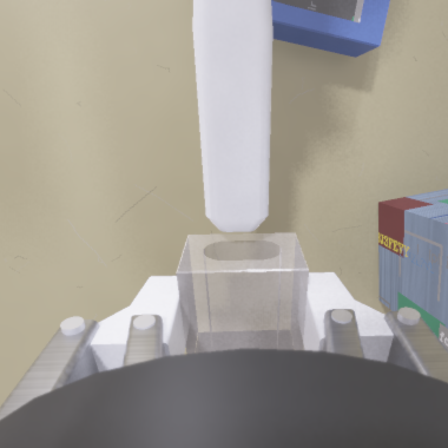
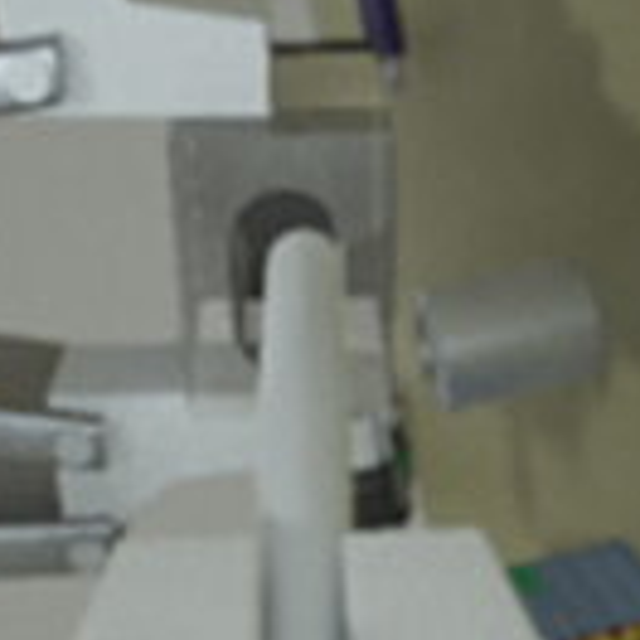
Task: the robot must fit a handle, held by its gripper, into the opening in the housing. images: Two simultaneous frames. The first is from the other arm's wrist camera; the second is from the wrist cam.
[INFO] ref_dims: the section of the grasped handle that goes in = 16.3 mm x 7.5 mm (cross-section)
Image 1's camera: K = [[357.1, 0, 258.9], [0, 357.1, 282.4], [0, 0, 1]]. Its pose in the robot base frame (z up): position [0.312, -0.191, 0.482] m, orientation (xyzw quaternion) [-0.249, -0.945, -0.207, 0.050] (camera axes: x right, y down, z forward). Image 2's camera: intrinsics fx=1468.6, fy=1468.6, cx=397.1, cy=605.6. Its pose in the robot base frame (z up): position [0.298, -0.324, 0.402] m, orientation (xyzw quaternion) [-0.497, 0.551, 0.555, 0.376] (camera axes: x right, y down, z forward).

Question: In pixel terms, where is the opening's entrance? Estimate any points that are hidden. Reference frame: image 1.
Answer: [242, 249]
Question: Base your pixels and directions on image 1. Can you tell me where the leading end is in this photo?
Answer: [237, 228]
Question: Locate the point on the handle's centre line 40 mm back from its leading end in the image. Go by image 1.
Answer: [233, 51]
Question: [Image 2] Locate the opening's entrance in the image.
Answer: [286, 285]
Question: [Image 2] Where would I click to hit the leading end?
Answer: [306, 292]
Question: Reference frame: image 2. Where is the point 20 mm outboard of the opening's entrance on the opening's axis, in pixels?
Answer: [288, 360]
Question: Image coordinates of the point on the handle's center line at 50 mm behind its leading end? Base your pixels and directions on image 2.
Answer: [305, 535]
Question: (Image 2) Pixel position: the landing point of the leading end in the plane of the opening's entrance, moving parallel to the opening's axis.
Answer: [305, 274]
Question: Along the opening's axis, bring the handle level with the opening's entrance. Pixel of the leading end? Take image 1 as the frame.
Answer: [238, 246]
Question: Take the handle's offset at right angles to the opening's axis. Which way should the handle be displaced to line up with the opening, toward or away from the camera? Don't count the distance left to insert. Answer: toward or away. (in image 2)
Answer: away
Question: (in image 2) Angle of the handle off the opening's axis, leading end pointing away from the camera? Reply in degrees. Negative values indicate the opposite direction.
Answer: 0
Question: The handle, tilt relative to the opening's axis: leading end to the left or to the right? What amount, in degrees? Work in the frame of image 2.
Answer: Right, 1°
